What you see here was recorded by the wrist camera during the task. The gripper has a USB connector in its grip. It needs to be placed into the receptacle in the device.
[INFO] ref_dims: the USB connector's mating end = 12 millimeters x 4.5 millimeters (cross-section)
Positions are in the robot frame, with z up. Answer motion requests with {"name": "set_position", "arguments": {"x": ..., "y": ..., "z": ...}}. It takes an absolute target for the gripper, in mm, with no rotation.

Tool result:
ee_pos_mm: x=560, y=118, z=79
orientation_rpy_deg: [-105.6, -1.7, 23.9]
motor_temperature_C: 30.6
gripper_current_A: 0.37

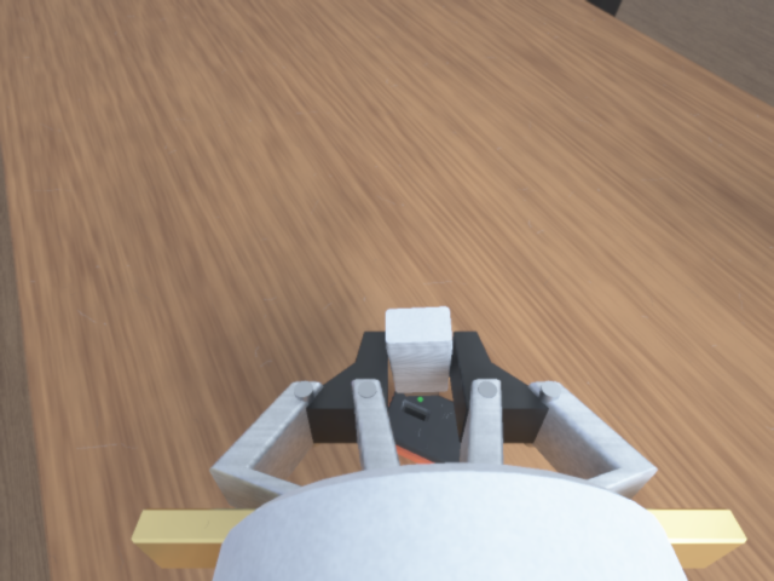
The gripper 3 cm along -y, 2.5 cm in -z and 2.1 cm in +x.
{"name": "set_position", "arguments": {"x": 581, "y": 88, "z": 54}}
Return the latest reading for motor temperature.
30.6 C
